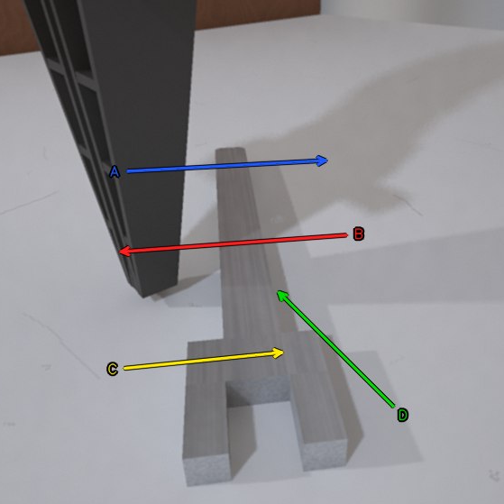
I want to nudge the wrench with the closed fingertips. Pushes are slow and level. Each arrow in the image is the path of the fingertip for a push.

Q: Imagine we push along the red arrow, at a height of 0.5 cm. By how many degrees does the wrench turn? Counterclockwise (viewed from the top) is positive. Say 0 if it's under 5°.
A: 33
